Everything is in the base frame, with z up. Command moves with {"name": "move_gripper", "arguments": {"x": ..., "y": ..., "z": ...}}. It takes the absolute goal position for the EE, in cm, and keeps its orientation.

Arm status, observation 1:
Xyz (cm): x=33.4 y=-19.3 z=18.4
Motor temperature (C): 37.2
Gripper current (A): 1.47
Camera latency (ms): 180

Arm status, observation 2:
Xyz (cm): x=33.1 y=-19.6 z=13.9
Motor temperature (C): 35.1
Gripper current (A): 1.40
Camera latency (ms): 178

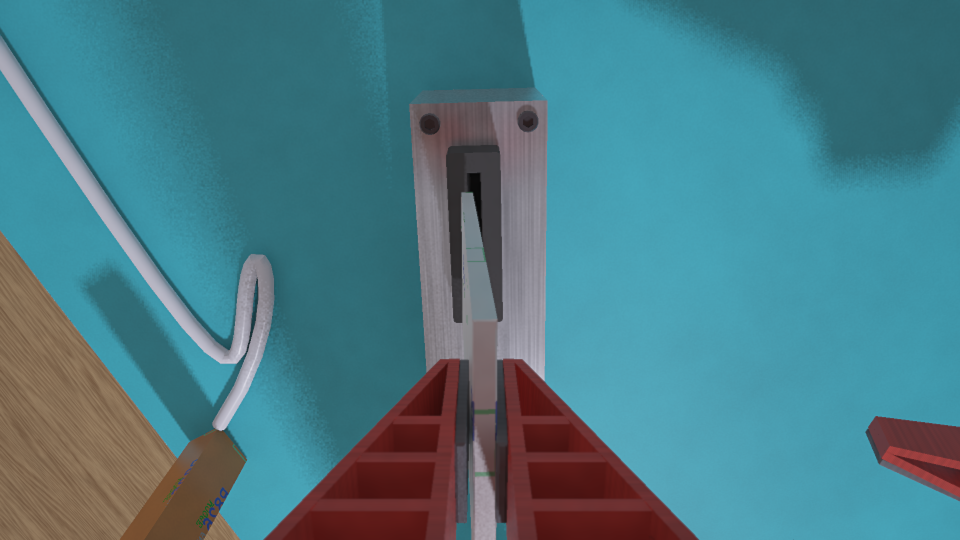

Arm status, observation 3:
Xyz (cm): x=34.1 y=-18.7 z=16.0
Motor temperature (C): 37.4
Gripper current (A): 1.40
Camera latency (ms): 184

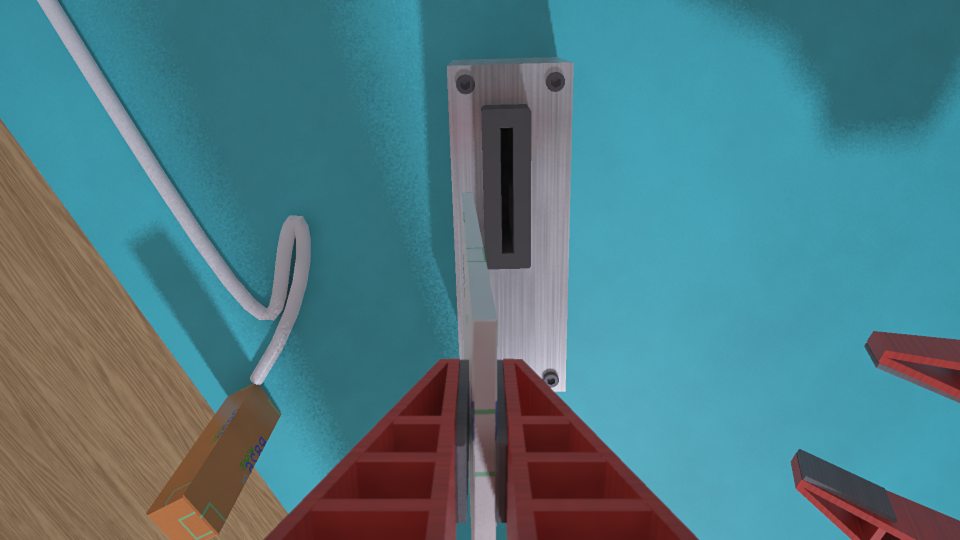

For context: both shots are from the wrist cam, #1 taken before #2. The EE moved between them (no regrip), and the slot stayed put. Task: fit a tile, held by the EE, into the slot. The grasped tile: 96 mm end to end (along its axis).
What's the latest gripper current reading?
1.40 A
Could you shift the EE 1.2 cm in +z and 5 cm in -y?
{"name": "move_gripper", "arguments": {"x": 34.1, "y": -23.7, "z": 17.2}}
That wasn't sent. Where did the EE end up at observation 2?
x=33.1 y=-19.6 z=13.9
